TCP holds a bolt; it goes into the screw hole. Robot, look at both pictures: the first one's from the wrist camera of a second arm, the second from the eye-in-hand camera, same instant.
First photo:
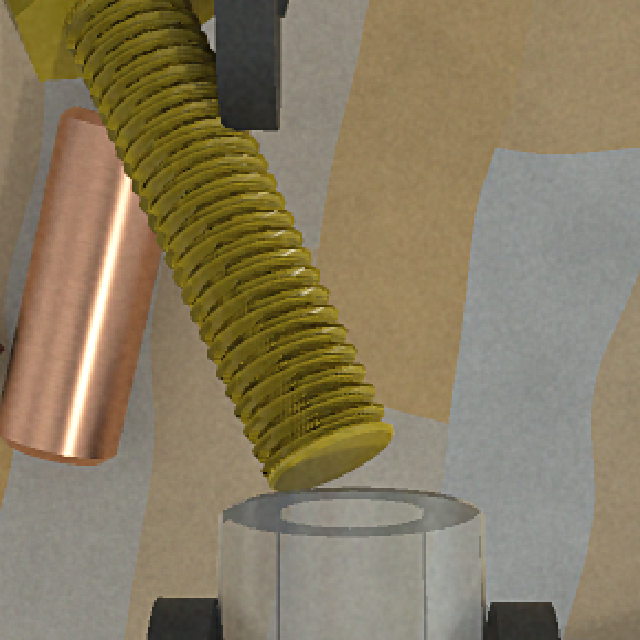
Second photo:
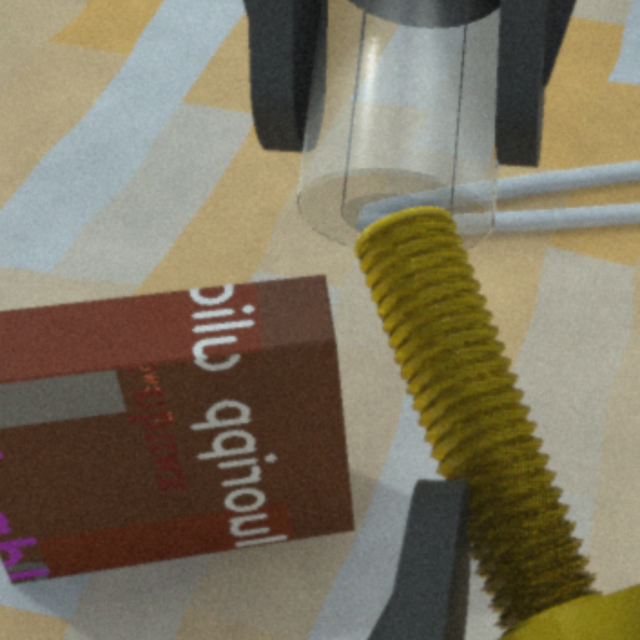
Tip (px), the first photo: (333, 462)
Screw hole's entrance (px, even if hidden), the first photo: (351, 514)
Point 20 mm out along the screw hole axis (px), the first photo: (349, 250)
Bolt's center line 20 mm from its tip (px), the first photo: (221, 222)
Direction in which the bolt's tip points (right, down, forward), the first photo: [0.41, 0.88, -0.23]
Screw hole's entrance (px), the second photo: (396, 218)
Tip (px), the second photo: (402, 231)
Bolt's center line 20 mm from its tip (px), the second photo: (477, 424)
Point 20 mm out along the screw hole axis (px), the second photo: (377, 415)
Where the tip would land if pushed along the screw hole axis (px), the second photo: (405, 202)
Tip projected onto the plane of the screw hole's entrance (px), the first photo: (333, 504)
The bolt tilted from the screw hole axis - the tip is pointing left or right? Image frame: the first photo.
Right
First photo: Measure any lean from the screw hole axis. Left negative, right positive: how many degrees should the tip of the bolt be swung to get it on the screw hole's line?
-23.9°
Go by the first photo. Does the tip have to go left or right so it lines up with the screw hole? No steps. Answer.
Right
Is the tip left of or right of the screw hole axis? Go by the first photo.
Left
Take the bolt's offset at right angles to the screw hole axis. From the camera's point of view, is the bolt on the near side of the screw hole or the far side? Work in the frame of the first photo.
The near side.
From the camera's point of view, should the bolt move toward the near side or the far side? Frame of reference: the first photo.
Toward the far side.
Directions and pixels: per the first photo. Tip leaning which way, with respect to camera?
Toward the camera.
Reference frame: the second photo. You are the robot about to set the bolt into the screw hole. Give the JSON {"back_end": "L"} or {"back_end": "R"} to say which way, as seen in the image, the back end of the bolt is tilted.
{"back_end": "R"}
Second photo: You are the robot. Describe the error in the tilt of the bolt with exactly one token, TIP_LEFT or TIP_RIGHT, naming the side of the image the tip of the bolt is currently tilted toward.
TIP_LEFT
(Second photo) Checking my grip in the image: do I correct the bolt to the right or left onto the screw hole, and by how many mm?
Left, 0.7 mm
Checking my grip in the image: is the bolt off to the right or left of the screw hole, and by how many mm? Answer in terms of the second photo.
Right, 0.7 mm
